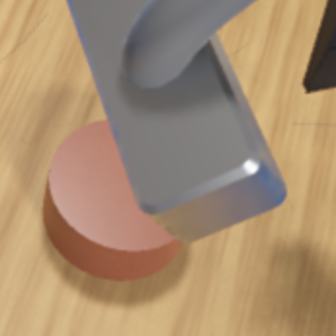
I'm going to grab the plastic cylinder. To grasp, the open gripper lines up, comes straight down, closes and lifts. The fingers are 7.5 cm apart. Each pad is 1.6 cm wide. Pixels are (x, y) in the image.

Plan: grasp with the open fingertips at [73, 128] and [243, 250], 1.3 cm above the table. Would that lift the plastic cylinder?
Yes.
